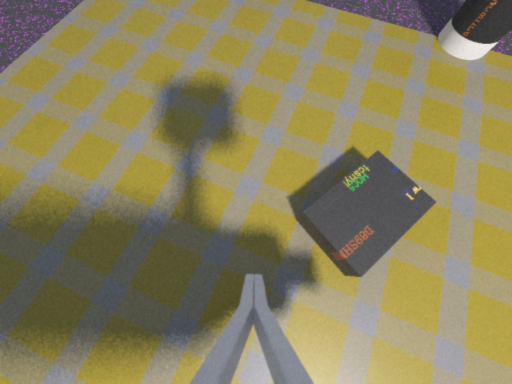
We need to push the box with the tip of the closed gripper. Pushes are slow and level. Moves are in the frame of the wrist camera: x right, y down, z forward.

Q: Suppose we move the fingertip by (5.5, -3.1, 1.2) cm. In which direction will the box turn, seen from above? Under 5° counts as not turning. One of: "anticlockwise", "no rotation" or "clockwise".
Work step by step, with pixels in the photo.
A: The push goes from (253, 283) to (343, 223).
In the photo, it goes mostly right.
The center of mass is at (361, 211). Projected to the push's height, it's at (365, 209).
The push's line passes through the center of mass.
Pushing right, through the center of mass, slides it with almost no turn.
Answer: no rotation

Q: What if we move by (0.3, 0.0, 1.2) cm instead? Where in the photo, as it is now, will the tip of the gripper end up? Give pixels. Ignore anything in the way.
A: (259, 275)
